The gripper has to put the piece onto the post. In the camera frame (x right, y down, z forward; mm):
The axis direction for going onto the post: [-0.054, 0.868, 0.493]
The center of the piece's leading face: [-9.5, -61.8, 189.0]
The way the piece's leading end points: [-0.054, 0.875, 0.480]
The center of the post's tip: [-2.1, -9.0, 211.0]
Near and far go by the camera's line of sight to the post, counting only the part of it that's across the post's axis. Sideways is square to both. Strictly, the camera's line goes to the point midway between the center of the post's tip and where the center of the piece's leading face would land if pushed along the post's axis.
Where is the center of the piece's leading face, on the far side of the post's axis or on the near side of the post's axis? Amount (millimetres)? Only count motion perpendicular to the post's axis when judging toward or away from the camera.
7.1 mm to the far side

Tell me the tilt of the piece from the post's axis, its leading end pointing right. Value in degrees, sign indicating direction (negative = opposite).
0.0

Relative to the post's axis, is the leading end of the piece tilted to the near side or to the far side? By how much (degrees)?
0.8 degrees to the near side

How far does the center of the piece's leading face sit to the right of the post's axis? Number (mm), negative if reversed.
-10.4
